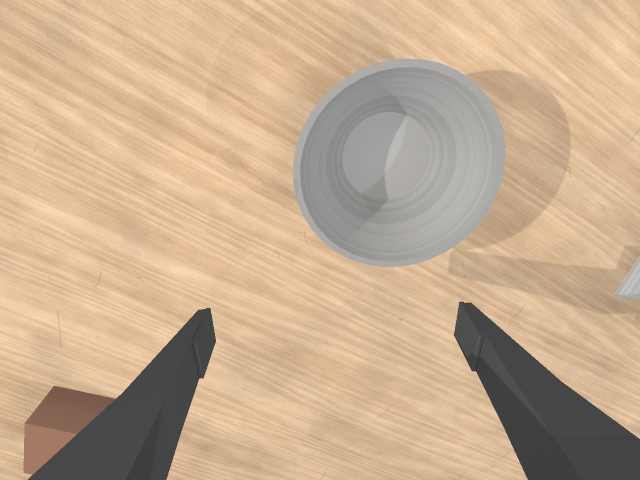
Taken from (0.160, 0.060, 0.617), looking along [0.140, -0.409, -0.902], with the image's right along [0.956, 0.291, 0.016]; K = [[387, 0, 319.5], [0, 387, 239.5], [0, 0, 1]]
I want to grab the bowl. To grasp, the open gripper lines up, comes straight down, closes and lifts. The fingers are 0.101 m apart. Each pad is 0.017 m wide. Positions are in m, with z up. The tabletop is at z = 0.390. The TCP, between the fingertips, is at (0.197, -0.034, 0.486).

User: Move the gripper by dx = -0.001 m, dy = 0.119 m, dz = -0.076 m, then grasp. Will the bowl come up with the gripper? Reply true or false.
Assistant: false

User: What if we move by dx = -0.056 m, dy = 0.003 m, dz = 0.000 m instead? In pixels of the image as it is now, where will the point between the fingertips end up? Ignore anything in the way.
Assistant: (203, 282)

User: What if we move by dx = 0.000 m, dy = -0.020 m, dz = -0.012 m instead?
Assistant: (320, 338)
